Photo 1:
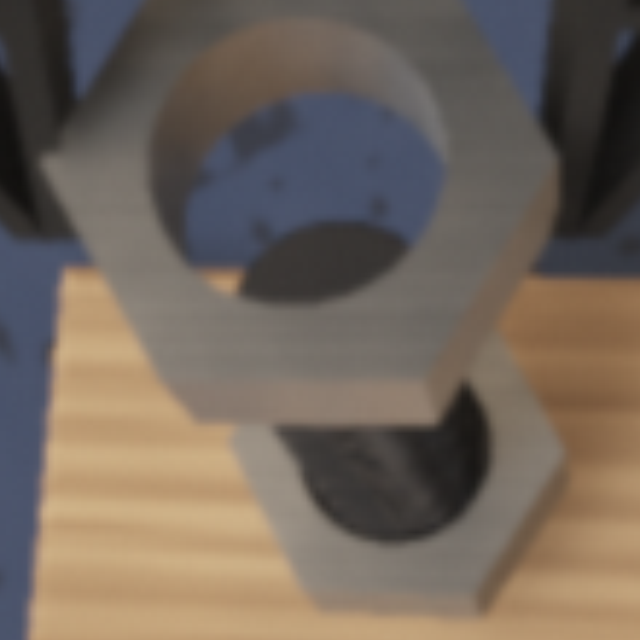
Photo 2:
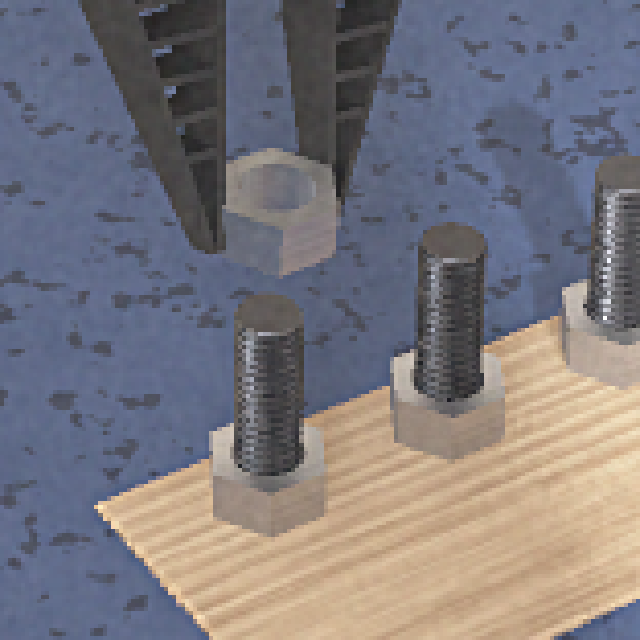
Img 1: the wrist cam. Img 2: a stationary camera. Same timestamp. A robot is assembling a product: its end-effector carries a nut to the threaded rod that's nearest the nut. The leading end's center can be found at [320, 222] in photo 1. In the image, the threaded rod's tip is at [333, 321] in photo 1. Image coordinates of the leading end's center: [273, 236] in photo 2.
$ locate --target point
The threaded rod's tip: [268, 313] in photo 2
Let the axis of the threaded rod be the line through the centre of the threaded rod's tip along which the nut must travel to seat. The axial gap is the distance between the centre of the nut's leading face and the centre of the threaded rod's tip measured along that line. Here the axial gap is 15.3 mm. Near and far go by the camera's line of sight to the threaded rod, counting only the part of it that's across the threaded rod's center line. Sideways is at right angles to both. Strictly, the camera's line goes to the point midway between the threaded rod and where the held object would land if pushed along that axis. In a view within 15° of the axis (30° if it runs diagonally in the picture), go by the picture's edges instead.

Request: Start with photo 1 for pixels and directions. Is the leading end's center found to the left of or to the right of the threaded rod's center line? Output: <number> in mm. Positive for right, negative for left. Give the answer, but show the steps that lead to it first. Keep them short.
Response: Leading end at [320, 222], threaded rod at [333, 321]
Gap along the axis ≈ 15.3 mm
Pushed straight on, it lands at [359, 311]
Its miss has a component of 27.6 px right
Scale that way ≈ 18.91 px/mm
Offset = 27.6 / 18.91 = 1.5 mm
Final answer: +1.5

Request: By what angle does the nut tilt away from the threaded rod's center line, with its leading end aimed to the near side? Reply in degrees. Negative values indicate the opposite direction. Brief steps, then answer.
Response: Leading end at [320, 222]
10 mm back along its center line: [296, 161]
If it were straight, that would be at [289, 150]
The difference has a component of 12.7 px to the near side
At about 21.87 px/mm, that's 12.7 / 21.87 = 0.6 mm
Its tail end leans asin(0.6 / 10) = 3° that way, so its leading end points to the far side
Final answer: -3
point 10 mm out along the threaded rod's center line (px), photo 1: [307, 266]
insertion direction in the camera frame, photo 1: [0.15, 0.26, 0.95]
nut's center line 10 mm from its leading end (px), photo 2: [277, 188]
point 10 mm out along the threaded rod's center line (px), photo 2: [268, 266]
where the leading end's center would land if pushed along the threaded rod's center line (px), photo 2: [273, 309]

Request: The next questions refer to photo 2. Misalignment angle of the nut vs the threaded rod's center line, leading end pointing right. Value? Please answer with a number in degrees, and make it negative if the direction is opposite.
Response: -3

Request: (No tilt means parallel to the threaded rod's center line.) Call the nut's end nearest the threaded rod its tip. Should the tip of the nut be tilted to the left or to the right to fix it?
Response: The tip should be tilted to the right.
